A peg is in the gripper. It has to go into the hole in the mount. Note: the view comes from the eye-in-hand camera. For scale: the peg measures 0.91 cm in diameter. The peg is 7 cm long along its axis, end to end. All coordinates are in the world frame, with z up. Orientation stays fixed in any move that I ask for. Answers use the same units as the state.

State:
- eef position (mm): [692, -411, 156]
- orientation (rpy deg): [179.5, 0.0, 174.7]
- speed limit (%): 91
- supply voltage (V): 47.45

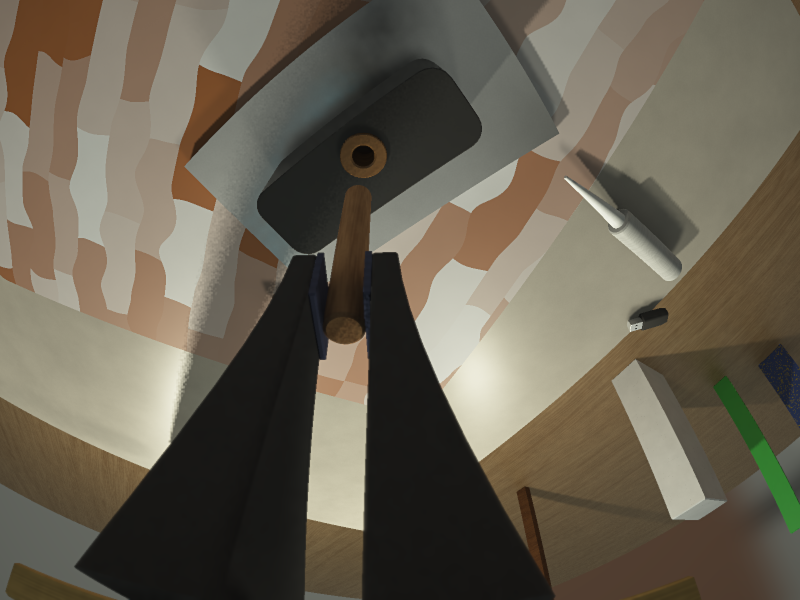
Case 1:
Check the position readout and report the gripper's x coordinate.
692
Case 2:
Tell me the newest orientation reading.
[179.5, 0.0, 174.7]
